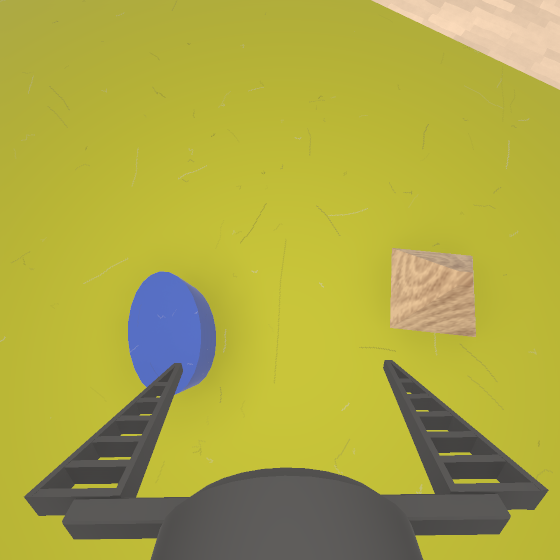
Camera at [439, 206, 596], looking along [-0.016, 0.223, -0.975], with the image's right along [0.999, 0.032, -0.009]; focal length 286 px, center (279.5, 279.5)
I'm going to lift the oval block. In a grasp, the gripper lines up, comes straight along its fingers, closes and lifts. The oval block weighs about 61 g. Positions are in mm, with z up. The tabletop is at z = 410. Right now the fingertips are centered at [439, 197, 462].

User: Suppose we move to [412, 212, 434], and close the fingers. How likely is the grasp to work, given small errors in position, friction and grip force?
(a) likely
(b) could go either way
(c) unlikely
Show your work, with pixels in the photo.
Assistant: Open fingertips: [154, 334] and [316, 331]
Their height above the table: 24 mm
Way in: a finger hits the oval block at [139, 355].
Answer: c

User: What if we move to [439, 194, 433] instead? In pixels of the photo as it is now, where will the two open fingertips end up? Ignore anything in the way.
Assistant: [199, 368] and [366, 366]

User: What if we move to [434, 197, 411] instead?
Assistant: [201, 360] and [347, 358]

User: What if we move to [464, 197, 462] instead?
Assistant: [237, 368] and [439, 365]

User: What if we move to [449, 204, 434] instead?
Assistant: [217, 351] and [382, 349]
